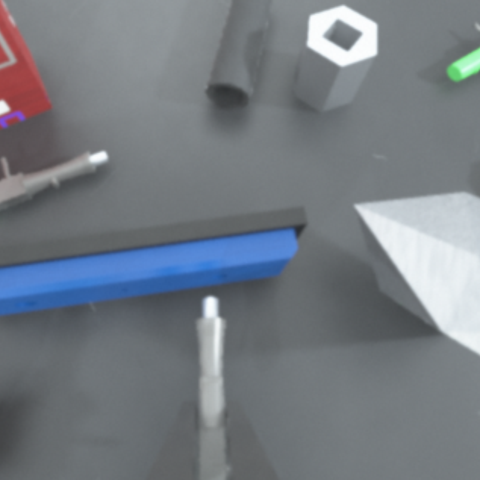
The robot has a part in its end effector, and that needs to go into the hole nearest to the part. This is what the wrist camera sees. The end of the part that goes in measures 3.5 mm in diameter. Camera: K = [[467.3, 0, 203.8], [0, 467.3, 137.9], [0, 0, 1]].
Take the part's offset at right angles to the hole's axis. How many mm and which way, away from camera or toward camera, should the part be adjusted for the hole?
6 mm away from the camera.
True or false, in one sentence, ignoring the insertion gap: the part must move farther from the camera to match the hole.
True, it must move farther from the camera.
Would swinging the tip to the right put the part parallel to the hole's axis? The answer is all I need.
no
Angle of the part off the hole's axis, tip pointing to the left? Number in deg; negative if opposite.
-7
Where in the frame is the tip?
[210, 299]
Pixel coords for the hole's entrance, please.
[219, 276]
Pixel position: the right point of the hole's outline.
[227, 275]
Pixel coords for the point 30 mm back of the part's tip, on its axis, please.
[211, 450]
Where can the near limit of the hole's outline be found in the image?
[219, 275]
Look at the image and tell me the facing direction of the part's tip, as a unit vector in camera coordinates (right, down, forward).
[0.00, -0.84, 0.54]
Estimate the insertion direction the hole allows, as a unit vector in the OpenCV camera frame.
[-0.14, -0.88, 0.45]
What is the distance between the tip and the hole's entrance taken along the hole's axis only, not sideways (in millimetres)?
6 mm
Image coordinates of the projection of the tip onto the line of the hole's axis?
[223, 300]
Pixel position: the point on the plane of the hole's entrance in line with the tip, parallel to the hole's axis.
[207, 274]
